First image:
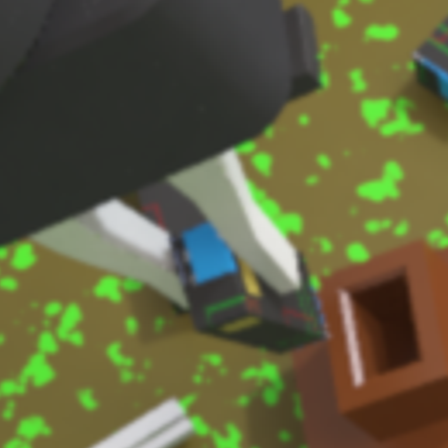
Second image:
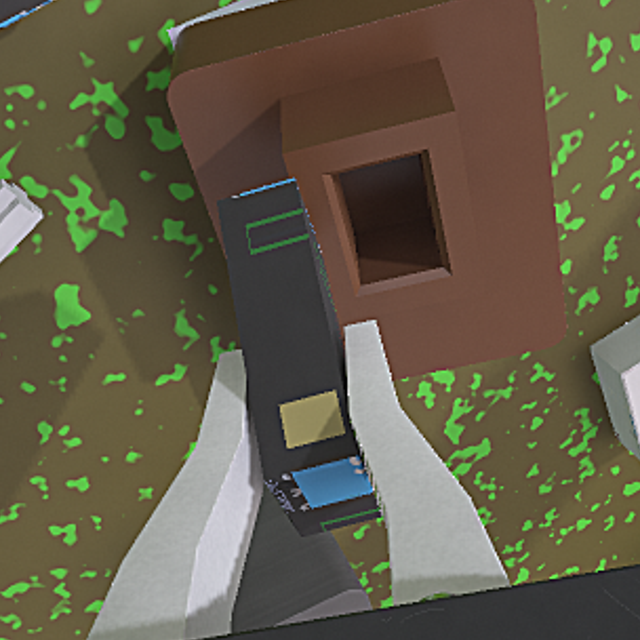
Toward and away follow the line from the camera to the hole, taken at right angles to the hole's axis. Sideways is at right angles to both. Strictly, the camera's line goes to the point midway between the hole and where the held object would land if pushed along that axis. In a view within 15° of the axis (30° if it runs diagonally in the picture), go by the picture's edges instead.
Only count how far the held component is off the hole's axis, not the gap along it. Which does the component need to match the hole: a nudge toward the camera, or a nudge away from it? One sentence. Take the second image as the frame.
It needs a nudge away from the camera.
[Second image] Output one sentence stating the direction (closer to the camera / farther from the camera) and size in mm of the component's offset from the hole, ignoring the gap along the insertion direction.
The component is 7 mm closer to the camera.
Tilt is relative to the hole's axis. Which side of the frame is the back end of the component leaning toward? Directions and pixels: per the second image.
Right
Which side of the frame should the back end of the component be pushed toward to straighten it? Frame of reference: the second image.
Left
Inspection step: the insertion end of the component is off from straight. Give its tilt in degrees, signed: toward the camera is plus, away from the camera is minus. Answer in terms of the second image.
18°
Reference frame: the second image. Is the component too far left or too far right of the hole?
left
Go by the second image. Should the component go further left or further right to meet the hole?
right
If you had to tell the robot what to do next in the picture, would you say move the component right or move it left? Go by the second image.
I'd say move it right.
